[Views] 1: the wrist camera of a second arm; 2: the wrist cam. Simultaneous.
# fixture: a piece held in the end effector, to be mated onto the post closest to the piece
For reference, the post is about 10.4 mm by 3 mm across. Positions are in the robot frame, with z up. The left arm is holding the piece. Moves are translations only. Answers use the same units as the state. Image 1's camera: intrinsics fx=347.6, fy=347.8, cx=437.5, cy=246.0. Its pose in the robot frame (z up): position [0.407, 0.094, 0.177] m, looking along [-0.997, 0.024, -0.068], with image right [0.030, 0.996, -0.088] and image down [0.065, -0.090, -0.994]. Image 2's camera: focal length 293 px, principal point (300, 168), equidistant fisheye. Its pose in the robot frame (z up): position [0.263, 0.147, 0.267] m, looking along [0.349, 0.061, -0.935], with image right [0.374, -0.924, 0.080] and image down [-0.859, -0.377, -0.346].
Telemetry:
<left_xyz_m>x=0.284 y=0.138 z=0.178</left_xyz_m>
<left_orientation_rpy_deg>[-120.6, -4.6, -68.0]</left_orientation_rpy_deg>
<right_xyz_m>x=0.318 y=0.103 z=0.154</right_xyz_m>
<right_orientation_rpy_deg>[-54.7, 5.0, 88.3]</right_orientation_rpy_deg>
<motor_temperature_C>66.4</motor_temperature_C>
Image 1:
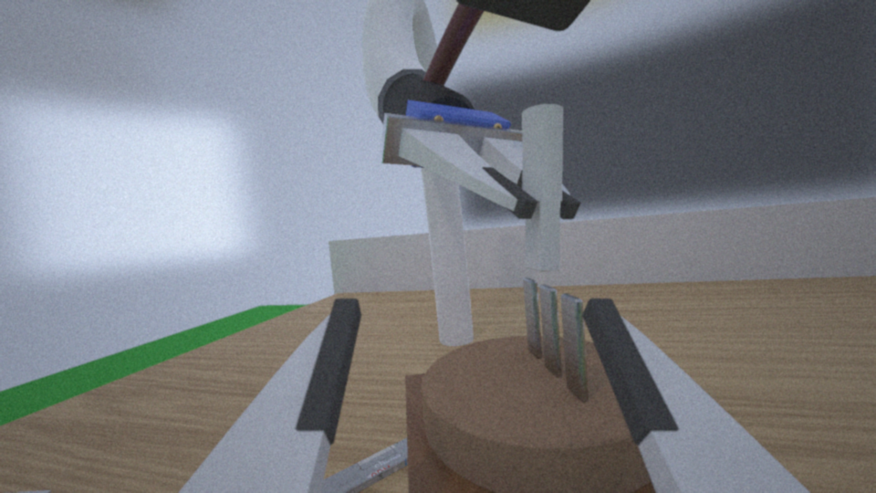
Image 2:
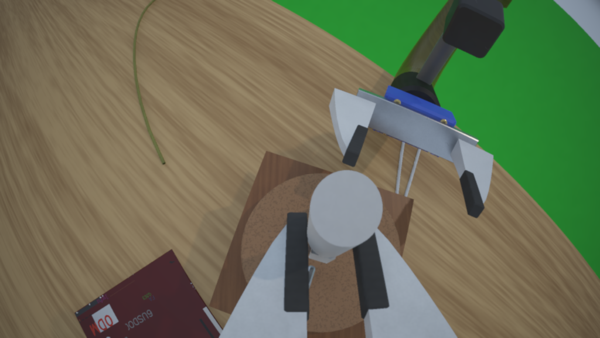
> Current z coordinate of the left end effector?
0.178
